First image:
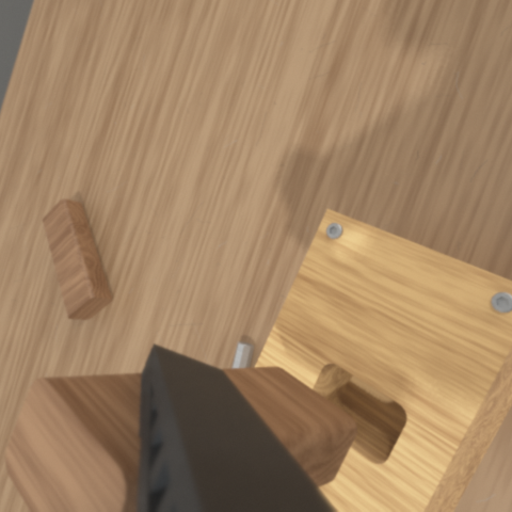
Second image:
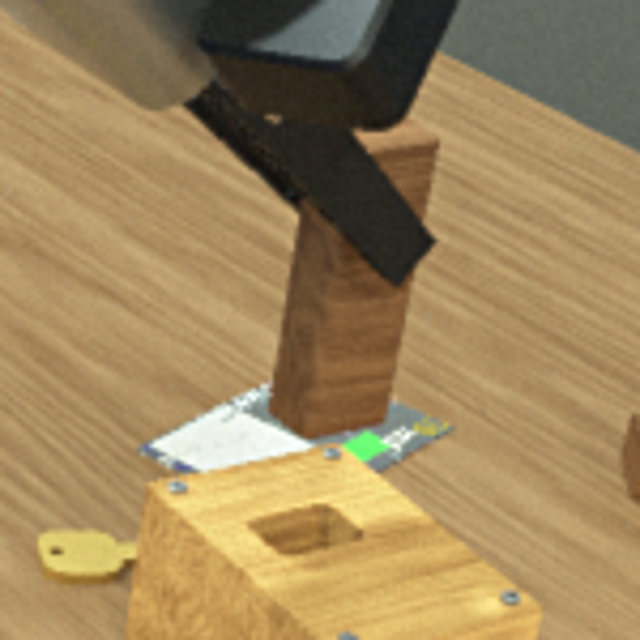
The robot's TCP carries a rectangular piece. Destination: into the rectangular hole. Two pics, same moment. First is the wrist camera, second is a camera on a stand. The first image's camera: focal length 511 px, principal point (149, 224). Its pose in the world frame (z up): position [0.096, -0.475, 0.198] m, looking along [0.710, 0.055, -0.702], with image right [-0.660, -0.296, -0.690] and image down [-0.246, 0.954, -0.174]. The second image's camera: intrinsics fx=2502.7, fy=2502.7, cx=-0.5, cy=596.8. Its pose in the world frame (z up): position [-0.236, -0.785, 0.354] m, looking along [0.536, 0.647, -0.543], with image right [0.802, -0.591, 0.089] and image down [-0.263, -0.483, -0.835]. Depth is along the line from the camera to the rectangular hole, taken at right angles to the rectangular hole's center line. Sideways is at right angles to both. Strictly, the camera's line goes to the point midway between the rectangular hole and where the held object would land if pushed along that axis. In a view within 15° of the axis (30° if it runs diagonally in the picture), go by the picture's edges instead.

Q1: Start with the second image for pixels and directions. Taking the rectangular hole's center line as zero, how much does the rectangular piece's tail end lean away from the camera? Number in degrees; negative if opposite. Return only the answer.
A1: 0.2
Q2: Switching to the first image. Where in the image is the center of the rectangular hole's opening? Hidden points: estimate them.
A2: (353, 411)
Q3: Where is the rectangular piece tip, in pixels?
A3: (298, 421)
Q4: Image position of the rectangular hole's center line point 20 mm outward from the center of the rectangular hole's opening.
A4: (320, 418)
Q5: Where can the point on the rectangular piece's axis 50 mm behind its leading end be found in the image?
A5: (154, 451)
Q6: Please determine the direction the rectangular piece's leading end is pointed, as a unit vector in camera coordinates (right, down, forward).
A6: [0.69, 0.17, 0.70]
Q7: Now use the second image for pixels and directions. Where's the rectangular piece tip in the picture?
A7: (326, 414)
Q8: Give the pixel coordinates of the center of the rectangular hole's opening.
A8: (305, 529)
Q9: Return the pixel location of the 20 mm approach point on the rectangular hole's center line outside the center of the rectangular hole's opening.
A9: (318, 456)
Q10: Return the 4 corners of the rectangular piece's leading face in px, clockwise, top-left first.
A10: (262, 407), (348, 389), (391, 422), (304, 441)
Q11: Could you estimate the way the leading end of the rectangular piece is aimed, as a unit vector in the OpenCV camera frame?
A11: [-0.09, 0.84, 0.54]
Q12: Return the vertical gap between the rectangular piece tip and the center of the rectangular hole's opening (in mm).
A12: 31 mm
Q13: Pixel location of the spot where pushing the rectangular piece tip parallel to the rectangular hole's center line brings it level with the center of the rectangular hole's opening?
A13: (305, 529)
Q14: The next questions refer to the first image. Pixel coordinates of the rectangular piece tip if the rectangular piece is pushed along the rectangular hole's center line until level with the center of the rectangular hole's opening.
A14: (353, 410)
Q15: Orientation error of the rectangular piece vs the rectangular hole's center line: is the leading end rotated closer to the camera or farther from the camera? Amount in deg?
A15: closer, 0.1°
